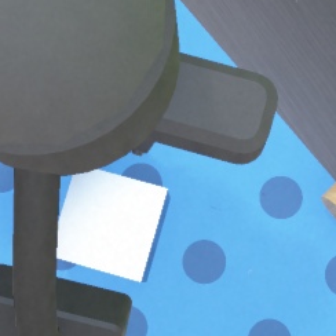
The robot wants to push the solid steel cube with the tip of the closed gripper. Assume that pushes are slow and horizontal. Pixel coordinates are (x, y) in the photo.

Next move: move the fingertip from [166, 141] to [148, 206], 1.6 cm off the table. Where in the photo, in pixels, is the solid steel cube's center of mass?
[112, 225]

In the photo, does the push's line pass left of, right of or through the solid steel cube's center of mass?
Right of it

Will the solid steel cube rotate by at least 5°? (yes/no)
yes
